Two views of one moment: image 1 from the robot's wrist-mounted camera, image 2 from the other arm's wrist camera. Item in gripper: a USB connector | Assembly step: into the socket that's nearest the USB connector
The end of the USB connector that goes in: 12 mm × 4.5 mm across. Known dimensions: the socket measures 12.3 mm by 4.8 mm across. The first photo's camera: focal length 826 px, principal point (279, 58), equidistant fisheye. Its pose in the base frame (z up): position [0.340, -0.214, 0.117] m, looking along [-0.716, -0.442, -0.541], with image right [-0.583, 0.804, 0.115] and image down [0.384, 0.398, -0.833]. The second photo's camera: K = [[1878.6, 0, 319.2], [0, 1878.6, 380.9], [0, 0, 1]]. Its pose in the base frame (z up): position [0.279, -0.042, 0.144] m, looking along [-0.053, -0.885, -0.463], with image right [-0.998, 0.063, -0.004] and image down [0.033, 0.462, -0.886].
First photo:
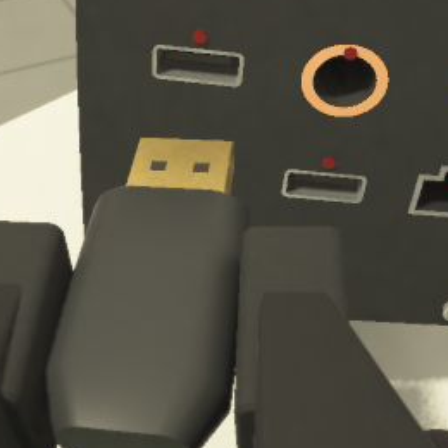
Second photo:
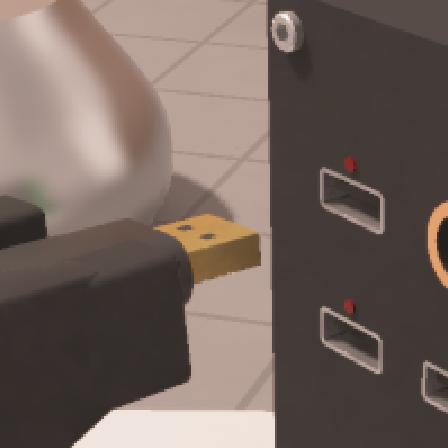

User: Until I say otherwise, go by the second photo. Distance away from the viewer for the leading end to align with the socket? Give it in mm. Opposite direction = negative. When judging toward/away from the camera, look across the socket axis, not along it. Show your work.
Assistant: The second photo: leading end at (235, 238), socket at (351, 200)
The first photo: leading end at (187, 152), socket at (197, 65)
Let g be the gap along the axis, d the offset away from the second photo's camera, and s the offset downward in the second photo
s ≈ 0.3 mm
In the second photo it looks 15.8 mm out along the axis: 0.81 g + 0.59 d = 15.8
In the first photo it looks 0.7 mm across the axis (right is positive): -0.84 d + 0.54 s = 0.7
Solving: g = 20.0 mm, d = -0.6 mm
Final answer: 0.6

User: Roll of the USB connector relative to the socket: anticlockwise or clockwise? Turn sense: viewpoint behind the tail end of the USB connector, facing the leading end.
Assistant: Anticlockwise

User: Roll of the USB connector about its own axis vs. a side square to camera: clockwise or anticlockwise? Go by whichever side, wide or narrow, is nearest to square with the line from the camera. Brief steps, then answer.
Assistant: Across its leading end, its midline runs from (233, 222) to (236, 255)
Square to the camera, that would run from (230, 221) to (239, 255)
So it's rolled about 20° clockwise
Final answer: Clockwise
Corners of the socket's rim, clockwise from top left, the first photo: (157, 47), (240, 56), (237, 83), (156, 74)
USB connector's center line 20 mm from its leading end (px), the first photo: (162, 264)
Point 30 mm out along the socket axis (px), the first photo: (173, 204)
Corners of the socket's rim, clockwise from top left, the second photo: (323, 170), (381, 197), (380, 230), (323, 203)
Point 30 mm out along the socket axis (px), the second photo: (168, 256)
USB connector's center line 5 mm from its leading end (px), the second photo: (202, 247)
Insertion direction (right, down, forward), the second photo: [0.78, -0.29, 0.55]
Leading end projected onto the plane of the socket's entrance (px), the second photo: (354, 201)
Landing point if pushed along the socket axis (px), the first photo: (202, 66)
